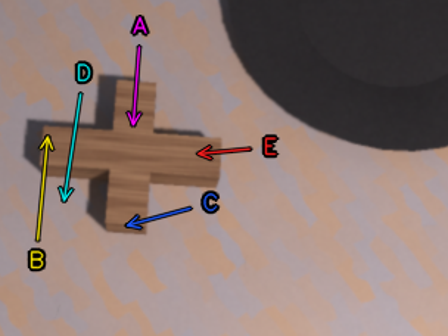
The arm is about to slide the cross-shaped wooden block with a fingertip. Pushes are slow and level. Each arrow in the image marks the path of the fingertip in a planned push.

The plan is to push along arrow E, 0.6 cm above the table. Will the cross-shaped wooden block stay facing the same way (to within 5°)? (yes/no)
yes
